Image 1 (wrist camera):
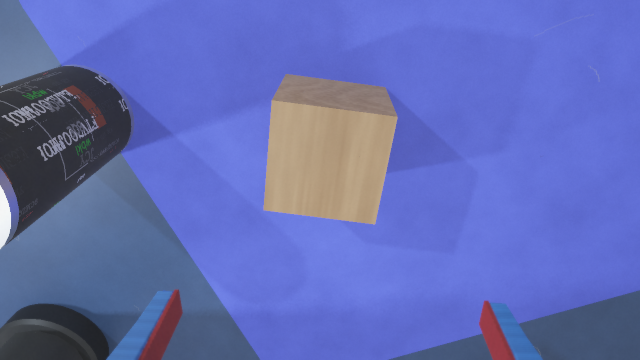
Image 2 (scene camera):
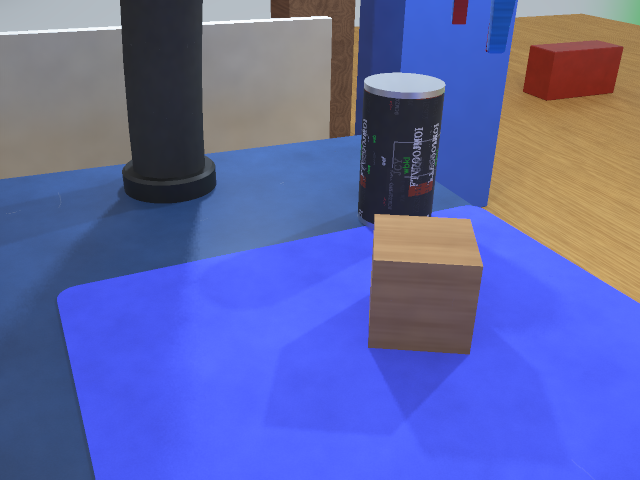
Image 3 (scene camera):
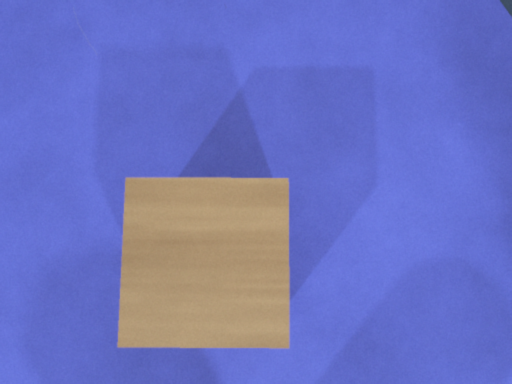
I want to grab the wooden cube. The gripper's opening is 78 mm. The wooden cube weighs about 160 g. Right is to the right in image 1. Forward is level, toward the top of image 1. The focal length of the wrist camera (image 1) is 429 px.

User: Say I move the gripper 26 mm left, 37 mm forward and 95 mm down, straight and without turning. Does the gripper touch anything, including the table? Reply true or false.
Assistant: false

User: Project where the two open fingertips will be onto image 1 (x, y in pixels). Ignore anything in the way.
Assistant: (183, 78) and (366, 82)

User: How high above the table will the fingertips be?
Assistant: 93 mm
